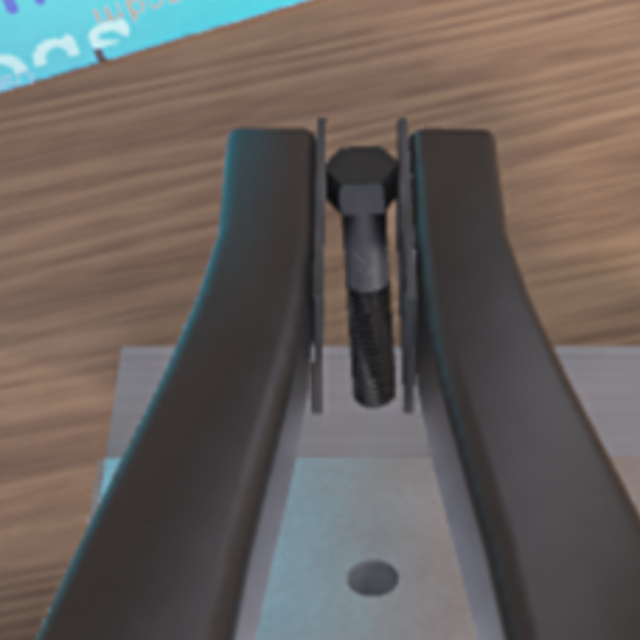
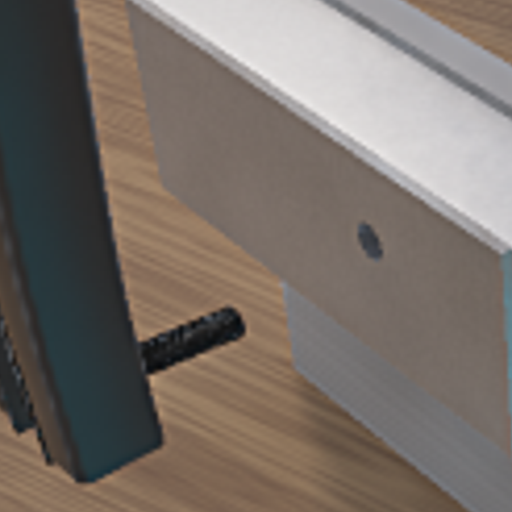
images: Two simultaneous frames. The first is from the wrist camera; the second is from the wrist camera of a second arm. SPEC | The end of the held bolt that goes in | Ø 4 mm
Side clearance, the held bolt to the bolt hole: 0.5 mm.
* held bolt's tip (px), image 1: (374, 394)
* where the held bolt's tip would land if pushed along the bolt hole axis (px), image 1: (371, 557)

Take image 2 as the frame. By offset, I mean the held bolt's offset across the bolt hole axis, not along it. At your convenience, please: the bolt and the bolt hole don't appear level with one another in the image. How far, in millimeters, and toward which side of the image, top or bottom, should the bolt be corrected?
Toward the top, 2.2 mm

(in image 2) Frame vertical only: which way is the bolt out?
Toward the bottom
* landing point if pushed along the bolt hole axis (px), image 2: (372, 261)
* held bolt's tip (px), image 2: (235, 321)
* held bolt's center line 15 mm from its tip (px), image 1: (366, 262)
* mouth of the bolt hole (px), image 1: (372, 578)
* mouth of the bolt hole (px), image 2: (369, 241)
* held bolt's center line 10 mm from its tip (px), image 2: (159, 353)

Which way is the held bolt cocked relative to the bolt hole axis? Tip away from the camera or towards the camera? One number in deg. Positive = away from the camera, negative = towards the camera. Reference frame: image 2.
+5.7

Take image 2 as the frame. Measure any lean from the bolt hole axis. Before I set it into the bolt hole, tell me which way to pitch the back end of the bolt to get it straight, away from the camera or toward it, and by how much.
Away from the camera by 5.7°
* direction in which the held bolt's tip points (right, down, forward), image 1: [0.02, 0.86, 0.51]

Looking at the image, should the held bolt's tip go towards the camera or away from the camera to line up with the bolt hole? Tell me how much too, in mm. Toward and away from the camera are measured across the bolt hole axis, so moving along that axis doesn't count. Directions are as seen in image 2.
1.6 mm towards
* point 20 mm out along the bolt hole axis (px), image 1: (376, 402)
